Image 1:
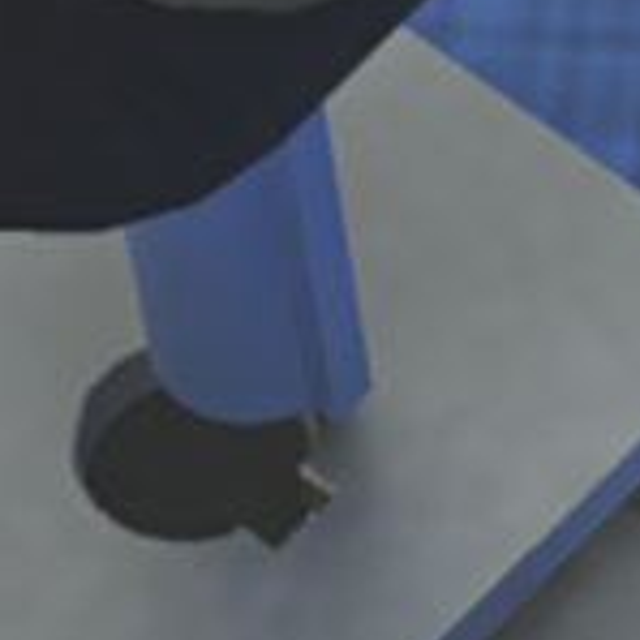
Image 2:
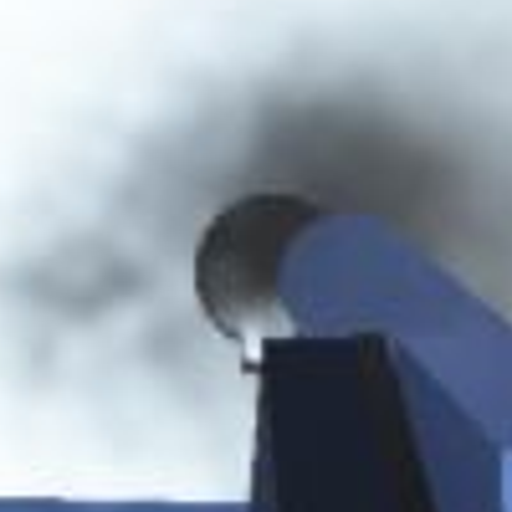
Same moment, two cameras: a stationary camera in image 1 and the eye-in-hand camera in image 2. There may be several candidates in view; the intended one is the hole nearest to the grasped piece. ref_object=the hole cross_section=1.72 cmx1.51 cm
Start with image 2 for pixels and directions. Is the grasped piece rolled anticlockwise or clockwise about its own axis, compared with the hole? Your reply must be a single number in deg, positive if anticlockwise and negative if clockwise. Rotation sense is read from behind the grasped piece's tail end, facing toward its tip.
1
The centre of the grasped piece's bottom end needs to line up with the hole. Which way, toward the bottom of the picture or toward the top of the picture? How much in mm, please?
0 mm
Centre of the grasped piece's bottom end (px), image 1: (253, 341)
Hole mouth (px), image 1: (192, 438)
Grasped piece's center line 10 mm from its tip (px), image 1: (236, 256)
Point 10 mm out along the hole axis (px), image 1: (175, 354)
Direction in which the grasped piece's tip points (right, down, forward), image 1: [0.02, 0.53, 0.85]
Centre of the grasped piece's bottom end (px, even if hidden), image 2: (346, 280)
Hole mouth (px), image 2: (274, 271)
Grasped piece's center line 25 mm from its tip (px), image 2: (403, 339)
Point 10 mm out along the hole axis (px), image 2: (291, 292)
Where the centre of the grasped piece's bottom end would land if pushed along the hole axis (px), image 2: (339, 273)
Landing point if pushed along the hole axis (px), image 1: (259, 373)
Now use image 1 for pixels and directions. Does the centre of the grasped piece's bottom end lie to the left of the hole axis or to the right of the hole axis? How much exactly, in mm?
5 mm right
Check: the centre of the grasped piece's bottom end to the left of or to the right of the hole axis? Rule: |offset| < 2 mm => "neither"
Right
